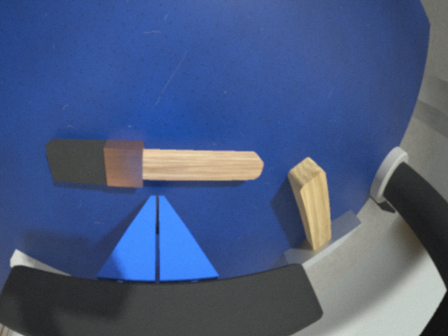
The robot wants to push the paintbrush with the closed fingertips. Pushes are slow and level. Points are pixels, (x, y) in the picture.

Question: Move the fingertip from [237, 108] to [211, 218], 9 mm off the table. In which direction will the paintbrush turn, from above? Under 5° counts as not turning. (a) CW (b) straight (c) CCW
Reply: a
